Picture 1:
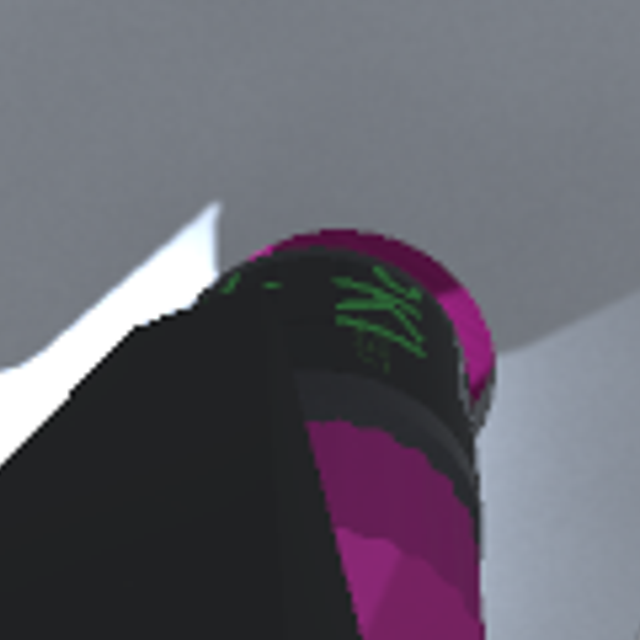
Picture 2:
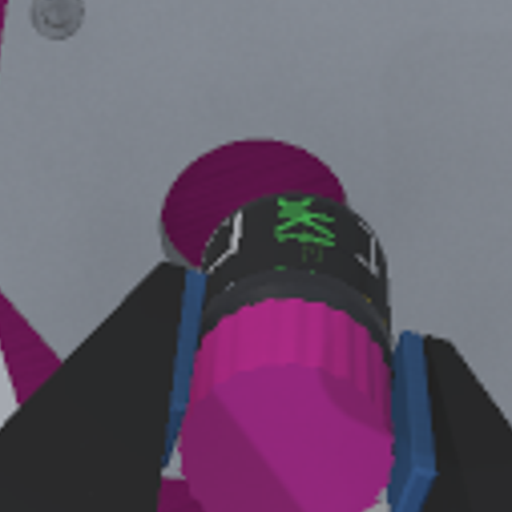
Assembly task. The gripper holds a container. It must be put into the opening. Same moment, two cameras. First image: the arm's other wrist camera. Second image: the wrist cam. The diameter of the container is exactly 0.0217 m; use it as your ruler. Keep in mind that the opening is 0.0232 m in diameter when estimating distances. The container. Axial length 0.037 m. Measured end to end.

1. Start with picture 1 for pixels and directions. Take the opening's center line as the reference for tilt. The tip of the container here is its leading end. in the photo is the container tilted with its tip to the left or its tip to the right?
left
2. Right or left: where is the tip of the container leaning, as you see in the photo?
left
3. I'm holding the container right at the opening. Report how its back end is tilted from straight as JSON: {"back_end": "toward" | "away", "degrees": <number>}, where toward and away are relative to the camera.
{"back_end": "away", "degrees": 4}
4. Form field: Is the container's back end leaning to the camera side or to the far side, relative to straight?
The back end leans 4° to the far side.
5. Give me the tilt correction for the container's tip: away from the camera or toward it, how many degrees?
Away from the camera, 4°
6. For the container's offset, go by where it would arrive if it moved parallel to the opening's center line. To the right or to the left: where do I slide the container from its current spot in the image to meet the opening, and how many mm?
To the right, 2.0 mm
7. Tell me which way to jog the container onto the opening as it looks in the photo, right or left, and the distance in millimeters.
Right, 2.0 millimeters
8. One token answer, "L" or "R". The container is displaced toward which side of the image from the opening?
L
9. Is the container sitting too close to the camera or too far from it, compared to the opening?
Too close
